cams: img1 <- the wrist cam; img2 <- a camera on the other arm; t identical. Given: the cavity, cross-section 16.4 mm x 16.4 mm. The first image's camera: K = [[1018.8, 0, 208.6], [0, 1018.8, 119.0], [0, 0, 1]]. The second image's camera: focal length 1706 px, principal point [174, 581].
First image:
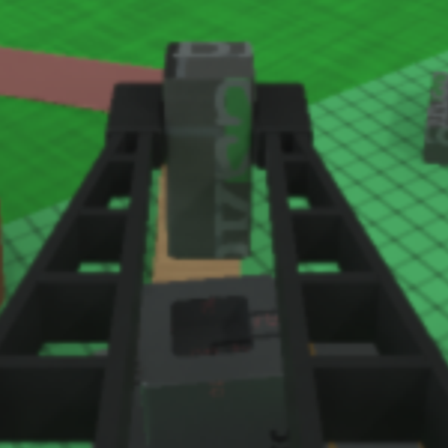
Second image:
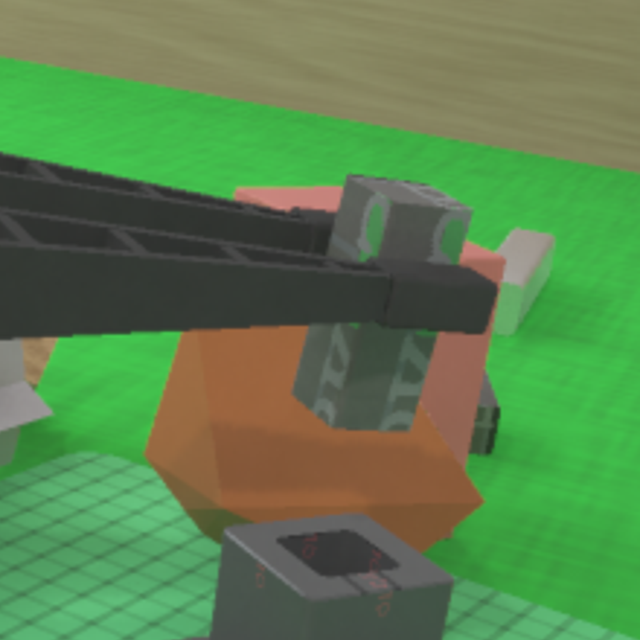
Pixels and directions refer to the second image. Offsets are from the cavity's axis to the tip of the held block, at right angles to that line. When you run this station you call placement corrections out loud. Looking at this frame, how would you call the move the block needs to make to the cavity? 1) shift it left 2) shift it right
2
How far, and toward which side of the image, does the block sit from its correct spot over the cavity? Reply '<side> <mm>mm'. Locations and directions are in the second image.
left 2mm
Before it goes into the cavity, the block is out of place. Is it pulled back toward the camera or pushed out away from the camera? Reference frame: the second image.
Pulled back
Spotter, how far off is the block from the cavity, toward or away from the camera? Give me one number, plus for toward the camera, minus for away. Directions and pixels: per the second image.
+2 mm
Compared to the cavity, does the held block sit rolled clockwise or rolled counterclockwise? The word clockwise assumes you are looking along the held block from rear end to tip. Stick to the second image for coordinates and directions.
Clockwise
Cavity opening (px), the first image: [210, 325]
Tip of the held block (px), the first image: [209, 235]
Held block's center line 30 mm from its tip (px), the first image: [209, 91]
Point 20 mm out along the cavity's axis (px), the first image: [206, 249]
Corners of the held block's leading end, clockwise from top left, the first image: [169, 213], [248, 213], [251, 259], [166, 259]
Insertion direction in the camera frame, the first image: [0.04, 0.84, 0.54]
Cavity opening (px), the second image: [337, 552]
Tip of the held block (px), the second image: [350, 412]
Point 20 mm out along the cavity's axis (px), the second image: [356, 441]
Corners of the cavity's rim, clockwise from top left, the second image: [271, 537], [351, 528], [405, 567], [322, 578]
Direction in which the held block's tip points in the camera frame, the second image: [-0.21, 0.88, 0.42]
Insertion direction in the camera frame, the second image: [-0.11, 0.90, 0.42]
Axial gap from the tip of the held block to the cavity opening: 25 mm
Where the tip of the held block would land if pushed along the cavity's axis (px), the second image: [326, 555]
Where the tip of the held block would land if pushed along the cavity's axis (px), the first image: [214, 334]
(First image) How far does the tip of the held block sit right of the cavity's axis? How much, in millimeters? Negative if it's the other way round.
1
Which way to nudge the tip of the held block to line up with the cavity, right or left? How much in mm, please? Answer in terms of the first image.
Left, 1 mm
